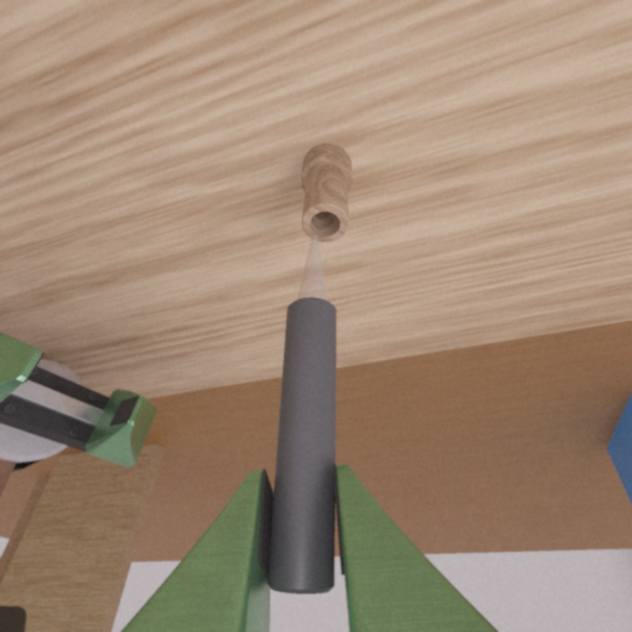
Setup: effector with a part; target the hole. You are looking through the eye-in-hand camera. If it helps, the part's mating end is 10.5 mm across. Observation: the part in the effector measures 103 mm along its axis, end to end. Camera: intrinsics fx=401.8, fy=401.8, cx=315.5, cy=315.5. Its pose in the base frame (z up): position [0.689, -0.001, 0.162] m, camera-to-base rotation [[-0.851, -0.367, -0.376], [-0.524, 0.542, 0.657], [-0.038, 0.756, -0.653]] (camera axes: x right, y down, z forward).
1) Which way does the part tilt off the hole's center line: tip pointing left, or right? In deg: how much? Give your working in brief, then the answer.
Tip at (314, 236)
50 mm back along its center line: (309, 372)
If it were straight, that would be at (307, 353)
The difference has a component of 2.4 px right
At about 3.54 px/mm, that's 2.4 / 3.54 = 0.7 mm
Its rear end leans asin(0.7 / 50) = 1° that way, so its tip points left
Answer: 1° left
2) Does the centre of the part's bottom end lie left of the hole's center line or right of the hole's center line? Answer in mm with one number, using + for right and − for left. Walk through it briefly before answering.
Tip at (314, 236), hole at (325, 224)
Gap along the axis ≈ 7.8 mm
Pushed straight in, it lands at (315, 223)
Its miss has a component of 9.4 px left
Scale that way ≈ 2.74 px/mm
Offset = 9.4 / 2.74 = 3.4 mm
Answer: -3.4
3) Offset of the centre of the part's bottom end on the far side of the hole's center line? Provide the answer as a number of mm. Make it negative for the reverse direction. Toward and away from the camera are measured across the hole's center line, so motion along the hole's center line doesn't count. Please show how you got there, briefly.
Tip at (314, 236), hole at (325, 224)
Gap along the axis ≈ 7.8 mm
Pushed straight in, it lands at (315, 223)
Its miss has a component of 0.4 px towards the camera
Scale that way ≈ 2.27 px/mm
Offset = 0.4 / 2.27 = 0.2 mm
Answer: -0.2
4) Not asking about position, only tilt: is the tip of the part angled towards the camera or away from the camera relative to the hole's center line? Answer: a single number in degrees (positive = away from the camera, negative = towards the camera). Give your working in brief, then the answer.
Tip at (314, 236)
50 mm back along its center line: (309, 372)
If it were straight, that would be at (307, 353)
The difference has a component of 23.6 px away from the camera
At about 1.99 px/mm, that's 23.6 / 1.99 = 11.9 mm
Its rear end leans asin(11.9 / 50) = 14° that way, so its tip points towards the camera
Answer: -14
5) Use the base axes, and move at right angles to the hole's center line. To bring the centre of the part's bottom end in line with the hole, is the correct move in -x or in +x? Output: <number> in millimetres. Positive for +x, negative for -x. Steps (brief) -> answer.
Move right ≈ 3.4 mm, along [-0.87, -0.50, 0.00]
Move away from the camera ≈ 0.2 mm, along [-0.50, 0.87, 0.00]
x: 3.4 × -0.87 + 0.2 × -0.5 = -3.1 mm
Answer: -3.1
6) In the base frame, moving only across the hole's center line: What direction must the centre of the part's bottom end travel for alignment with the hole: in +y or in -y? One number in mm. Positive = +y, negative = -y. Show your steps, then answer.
Move right ≈ 3.4 mm, along [-0.87, -0.50, 0.00]
Move away from the camera ≈ 0.2 mm, along [-0.50, 0.87, 0.00]
y: 3.4 × -0.5 + 0.2 × 0.87 = -1.5 mm
Answer: -1.5
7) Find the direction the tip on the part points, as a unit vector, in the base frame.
[0.13, -0.20, -0.97]
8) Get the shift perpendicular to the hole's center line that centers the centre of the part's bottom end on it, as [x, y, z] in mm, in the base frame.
[-3.1, -1.5, 0.0]
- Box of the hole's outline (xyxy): [309, 211, 340, 236]
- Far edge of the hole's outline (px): (324, 236)
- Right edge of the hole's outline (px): (340, 225)
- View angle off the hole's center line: 36°
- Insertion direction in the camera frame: [0.04, -0.76, 0.65]
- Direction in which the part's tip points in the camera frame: [0.03, -0.89, 0.46]
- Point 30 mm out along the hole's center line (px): (322, 282)
